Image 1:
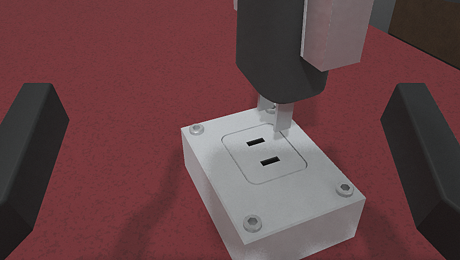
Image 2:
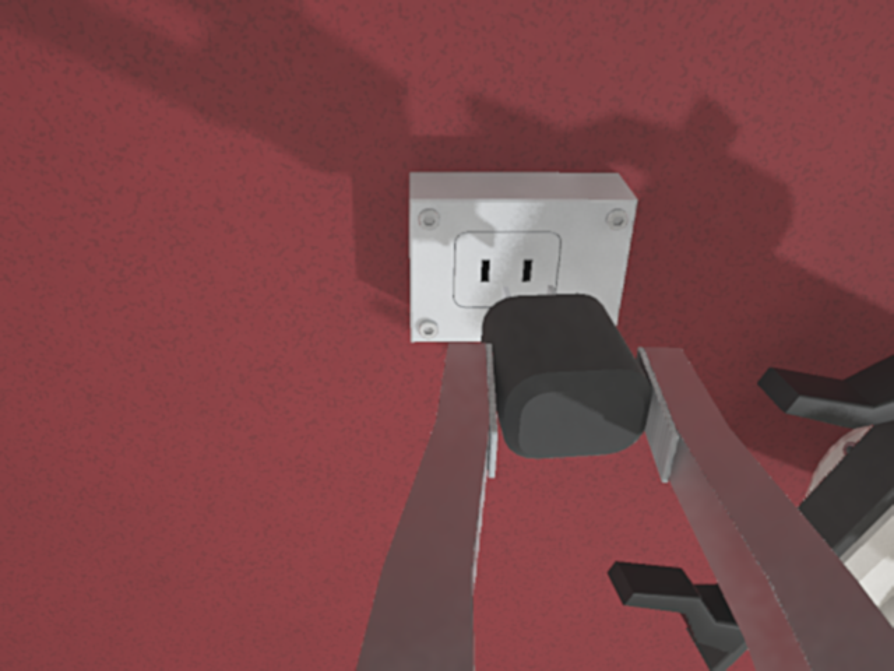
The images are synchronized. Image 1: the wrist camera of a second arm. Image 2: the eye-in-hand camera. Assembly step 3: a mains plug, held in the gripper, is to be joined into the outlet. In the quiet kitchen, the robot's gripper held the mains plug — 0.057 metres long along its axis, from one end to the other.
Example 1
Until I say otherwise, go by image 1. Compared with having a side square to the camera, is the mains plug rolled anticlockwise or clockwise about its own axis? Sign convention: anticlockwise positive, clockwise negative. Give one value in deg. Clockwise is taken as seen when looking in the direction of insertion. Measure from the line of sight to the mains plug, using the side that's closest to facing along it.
+32.7

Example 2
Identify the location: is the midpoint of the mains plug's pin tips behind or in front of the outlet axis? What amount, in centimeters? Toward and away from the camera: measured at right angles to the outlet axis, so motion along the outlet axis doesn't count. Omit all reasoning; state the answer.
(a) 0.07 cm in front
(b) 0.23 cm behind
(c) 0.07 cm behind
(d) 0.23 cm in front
d

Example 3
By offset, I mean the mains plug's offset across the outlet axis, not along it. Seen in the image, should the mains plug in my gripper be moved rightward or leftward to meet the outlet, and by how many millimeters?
Leftward, 3.2 mm

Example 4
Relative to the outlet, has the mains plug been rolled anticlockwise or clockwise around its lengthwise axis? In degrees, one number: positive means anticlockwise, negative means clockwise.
0.0

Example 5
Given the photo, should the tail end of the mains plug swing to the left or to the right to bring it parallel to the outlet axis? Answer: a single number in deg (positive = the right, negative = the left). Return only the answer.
-2.0

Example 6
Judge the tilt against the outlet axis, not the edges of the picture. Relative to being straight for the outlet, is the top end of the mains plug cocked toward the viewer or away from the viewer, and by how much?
Toward the viewer, 3.3°

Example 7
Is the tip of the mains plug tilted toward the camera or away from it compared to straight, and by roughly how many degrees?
Away from the camera, 3.3°
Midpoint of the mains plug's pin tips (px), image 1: (273, 119)
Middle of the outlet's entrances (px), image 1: (262, 151)
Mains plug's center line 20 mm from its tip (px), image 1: (278, 73)
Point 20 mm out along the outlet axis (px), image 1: (264, 111)
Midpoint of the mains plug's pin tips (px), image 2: (526, 295)
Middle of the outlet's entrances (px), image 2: (506, 270)
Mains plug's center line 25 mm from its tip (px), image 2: (546, 343)
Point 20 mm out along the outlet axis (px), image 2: (514, 303)
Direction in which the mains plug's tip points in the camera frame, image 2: [-0.11, -0.53, 0.84]
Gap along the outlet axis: 1.83 cm
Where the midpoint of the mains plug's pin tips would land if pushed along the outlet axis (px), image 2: (518, 265)
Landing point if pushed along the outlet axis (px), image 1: (270, 155)

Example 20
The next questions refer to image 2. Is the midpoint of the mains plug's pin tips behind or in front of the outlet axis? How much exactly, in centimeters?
0.05 cm in front

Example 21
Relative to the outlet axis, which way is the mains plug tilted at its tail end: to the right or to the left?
Right

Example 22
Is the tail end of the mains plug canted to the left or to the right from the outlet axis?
Right
